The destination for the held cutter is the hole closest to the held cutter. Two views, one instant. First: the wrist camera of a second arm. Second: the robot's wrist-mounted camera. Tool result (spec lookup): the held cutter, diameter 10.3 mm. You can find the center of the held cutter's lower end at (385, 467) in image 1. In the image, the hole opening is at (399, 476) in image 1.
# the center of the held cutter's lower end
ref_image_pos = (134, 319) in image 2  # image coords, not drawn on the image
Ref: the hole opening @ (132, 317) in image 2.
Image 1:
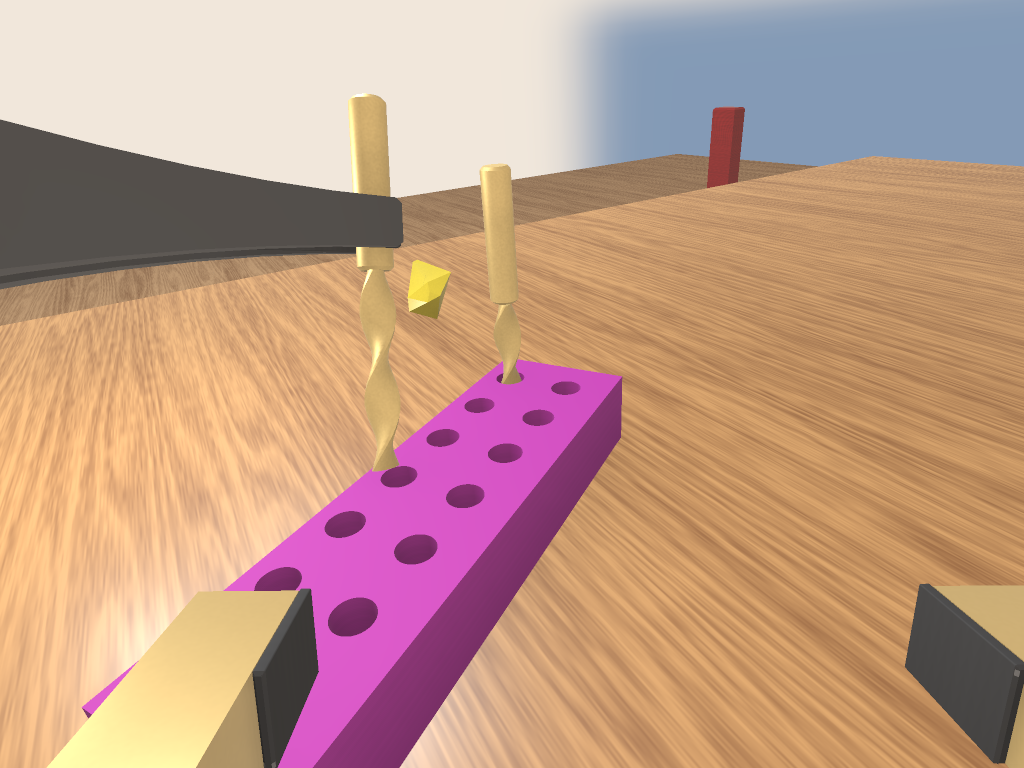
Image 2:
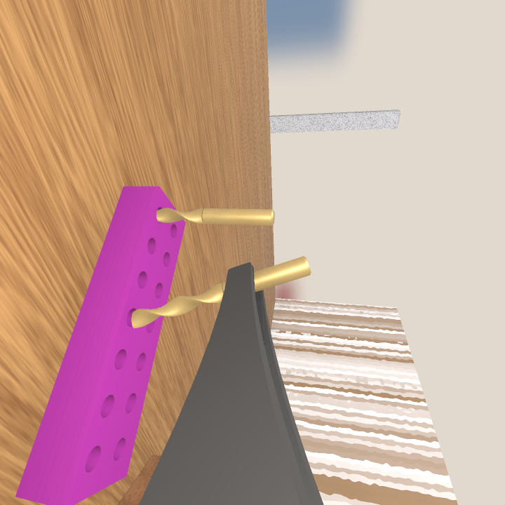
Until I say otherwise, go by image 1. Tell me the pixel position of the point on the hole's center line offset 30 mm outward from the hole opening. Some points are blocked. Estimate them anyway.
(382, 386)
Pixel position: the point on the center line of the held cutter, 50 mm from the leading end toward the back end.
(377, 295)
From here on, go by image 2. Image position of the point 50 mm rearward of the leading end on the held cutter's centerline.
(213, 295)
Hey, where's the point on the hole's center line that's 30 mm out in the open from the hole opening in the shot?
(179, 322)
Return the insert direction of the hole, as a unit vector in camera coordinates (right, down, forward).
[-0.98, -0.04, 0.19]
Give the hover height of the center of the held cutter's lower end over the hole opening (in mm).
3 mm
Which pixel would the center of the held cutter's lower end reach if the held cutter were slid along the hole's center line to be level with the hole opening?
(128, 319)
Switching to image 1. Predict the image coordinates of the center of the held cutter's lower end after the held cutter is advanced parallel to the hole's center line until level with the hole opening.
(387, 477)
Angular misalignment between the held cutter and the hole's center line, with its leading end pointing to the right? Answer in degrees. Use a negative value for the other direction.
-7.4
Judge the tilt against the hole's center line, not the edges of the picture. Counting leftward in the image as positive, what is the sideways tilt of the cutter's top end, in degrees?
-7.4°
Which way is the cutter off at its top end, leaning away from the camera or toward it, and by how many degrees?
Away from the camera, 19.5°
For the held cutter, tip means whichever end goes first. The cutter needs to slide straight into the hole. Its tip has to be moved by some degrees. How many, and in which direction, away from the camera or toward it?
19.5 degrees, away from the camera.
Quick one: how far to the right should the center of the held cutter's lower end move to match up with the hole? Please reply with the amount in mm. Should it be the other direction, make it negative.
3
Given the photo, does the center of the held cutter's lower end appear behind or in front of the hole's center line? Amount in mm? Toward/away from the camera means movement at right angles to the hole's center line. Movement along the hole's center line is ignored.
behind, 1 mm
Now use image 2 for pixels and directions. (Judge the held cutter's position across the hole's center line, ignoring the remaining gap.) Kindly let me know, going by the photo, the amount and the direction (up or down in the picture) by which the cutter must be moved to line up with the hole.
Up, 1 mm
